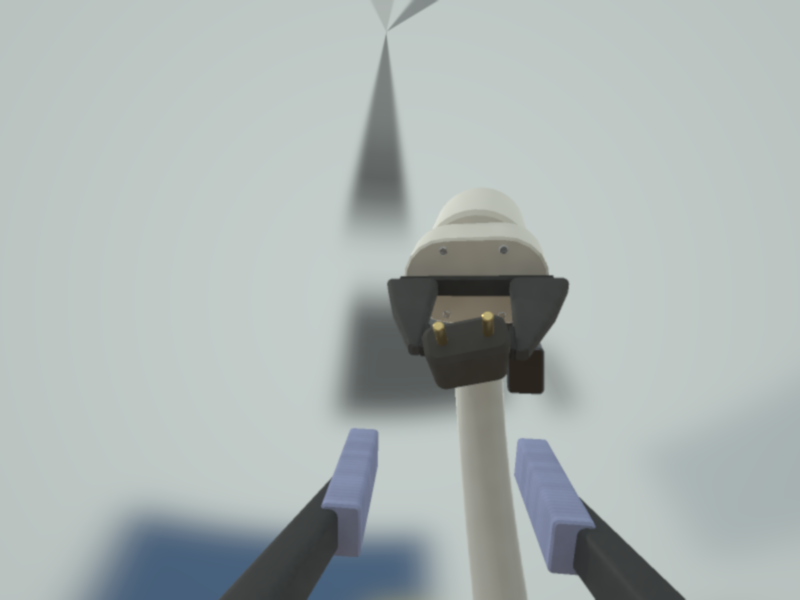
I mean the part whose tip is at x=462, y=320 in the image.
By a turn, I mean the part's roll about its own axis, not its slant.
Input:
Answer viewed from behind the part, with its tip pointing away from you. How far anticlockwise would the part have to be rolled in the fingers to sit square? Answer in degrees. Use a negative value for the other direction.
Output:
14
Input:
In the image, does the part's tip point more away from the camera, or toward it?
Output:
toward
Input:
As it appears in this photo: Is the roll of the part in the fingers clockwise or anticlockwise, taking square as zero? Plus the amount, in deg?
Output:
14° anticlockwise
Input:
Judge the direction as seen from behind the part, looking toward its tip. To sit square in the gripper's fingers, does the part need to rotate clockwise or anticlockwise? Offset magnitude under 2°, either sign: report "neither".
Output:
anticlockwise
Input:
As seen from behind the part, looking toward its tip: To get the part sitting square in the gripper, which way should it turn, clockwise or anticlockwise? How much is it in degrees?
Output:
14° anticlockwise
